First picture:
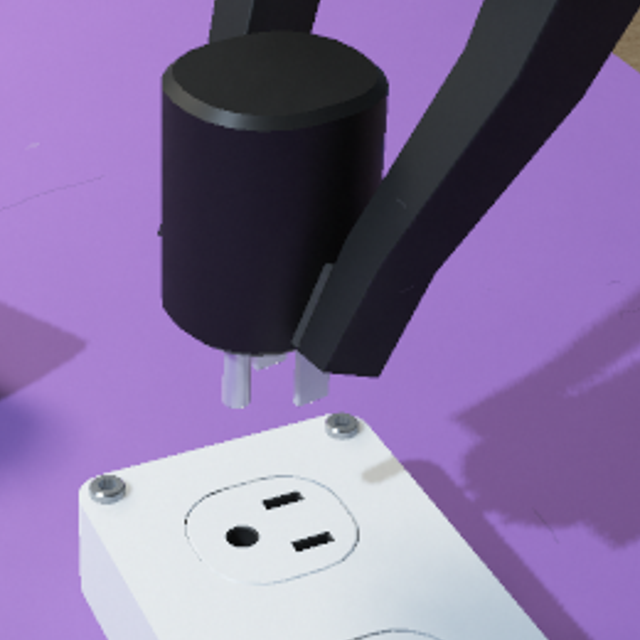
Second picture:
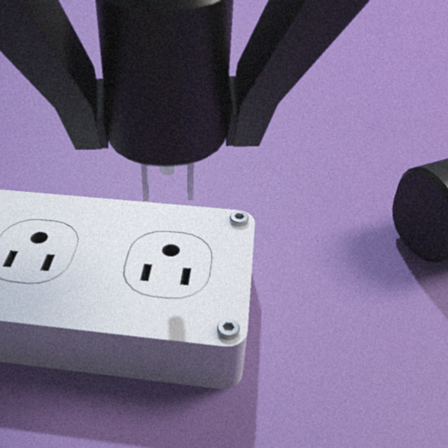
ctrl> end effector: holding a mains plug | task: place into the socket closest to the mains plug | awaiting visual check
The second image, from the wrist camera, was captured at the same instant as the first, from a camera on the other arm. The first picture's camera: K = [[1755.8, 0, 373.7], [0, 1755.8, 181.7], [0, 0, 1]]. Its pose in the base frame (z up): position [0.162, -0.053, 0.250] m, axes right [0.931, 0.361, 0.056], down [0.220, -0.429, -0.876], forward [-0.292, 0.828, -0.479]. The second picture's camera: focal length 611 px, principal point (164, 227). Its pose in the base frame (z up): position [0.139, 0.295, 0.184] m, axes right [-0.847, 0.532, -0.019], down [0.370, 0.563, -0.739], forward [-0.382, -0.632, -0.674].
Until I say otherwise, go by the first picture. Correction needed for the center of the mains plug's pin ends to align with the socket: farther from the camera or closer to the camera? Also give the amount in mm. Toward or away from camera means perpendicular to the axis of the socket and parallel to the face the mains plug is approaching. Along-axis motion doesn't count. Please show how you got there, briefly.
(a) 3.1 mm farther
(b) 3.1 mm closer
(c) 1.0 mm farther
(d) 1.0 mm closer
The first picture: tip at (265, 391), socket at (272, 528)
The second picture: tip at (167, 183), socket at (168, 262)
Let g be the gap along the axis, d the offset away from the first picture's camera, and s the offset to the right in the first picture
s ≈ -2.0 mm
In the first picture it looks 23.0 mm out along the axis: 0.77 g + 0.64 d = 23.0
In the second picture it looks 23.1 mm out along the axis: 0.7 g - 0.41 d - 0.58 s = 23.1
Solving: g = 30.7 mm, d = -1.0 mm
Final answer: c
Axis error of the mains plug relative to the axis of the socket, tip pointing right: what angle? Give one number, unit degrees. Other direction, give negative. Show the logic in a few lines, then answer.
Tip at (265, 391)
50 mm back along its center line: (273, 134)
If it were straight, that would be at (273, 134)
The difference has a component of 0.0 px right
At about 6.31 px/mm, that's 0.0 / 6.31 = 0.0 mm
Its back end leans asin(0.0 / 50) = 0° that way
Final answer: 0
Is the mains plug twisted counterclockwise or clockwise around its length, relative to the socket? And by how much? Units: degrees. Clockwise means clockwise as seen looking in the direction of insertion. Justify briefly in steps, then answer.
Across its tip, its midline runs from (225, 407) to (304, 377)
Matched to the socket, that would run from (221, 403) to (308, 381)
So it's rolled about 9° counterclockwise
Final answer: 9° counterclockwise
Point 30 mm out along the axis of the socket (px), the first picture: (277, 392)
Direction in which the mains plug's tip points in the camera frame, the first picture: [-0.06, 0.88, 0.48]
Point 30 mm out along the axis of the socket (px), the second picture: (166, 190)
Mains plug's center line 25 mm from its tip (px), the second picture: (166, 109)
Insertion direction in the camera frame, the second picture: [0.02, 0.74, 0.67]
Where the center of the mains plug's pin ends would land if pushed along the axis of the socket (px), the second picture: (169, 257)
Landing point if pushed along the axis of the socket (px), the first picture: (260, 531)
